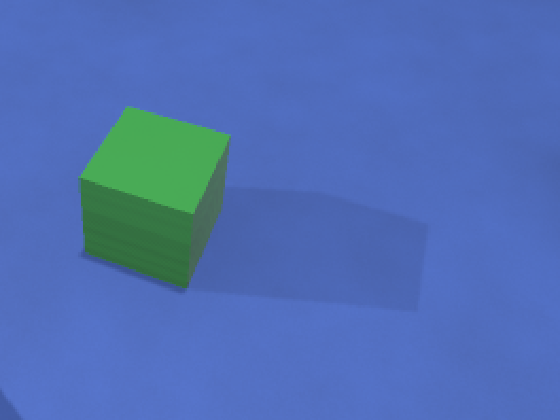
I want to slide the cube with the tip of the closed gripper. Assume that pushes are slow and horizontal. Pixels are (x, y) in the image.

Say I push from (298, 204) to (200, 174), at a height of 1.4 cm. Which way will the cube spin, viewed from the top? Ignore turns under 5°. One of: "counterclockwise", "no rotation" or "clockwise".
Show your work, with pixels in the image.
In the image, it goes mostly left.
The center of mass is at (156, 195). Projected to the push's height, it's at (155, 202).
The push's line passes above the center of mass.
Pushing left, above the center of mass, turns it counterclockwise.
Answer: counterclockwise
